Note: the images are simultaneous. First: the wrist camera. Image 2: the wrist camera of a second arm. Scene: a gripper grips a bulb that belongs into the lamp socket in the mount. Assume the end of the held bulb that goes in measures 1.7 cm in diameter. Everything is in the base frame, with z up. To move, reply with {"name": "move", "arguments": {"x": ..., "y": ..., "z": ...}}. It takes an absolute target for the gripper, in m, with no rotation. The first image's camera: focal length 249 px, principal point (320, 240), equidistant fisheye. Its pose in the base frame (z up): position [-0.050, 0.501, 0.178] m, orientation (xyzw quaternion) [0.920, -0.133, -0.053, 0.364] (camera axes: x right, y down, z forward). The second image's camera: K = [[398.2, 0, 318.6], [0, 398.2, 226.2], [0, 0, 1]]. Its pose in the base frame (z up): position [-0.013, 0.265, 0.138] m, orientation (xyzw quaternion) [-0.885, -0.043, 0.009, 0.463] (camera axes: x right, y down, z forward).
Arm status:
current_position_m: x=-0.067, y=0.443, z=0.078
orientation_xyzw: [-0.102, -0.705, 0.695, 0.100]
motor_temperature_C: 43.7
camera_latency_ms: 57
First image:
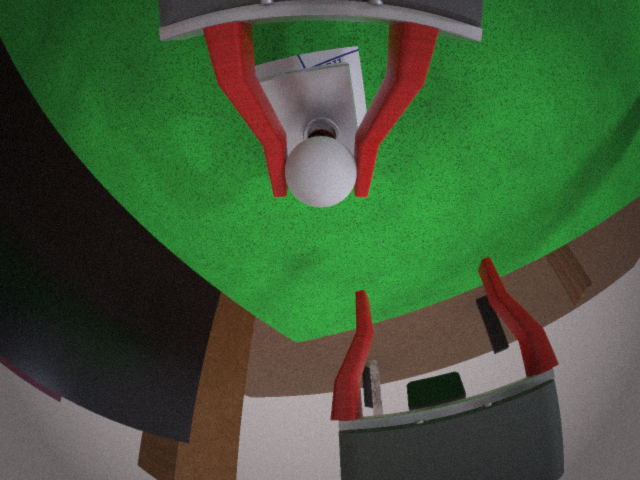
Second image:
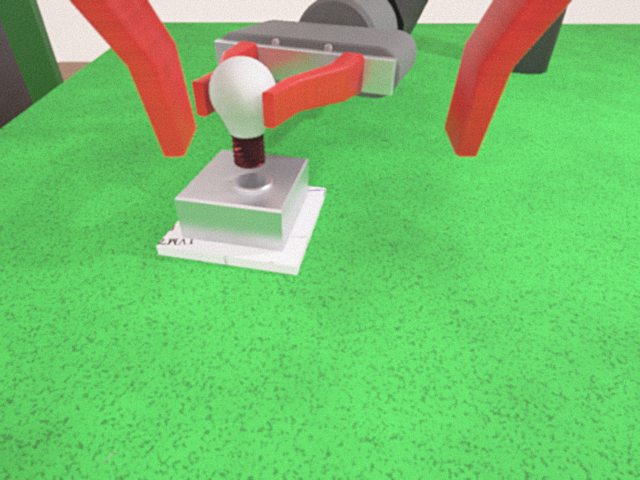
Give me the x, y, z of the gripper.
x=-0.067, y=0.443, z=0.078
